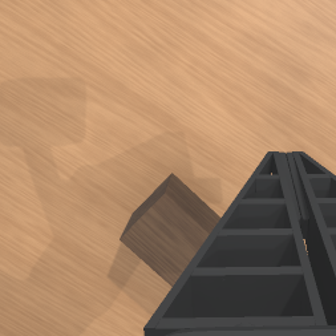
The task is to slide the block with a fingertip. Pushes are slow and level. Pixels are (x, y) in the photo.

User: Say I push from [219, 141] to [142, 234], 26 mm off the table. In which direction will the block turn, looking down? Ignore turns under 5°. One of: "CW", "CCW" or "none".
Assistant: CCW
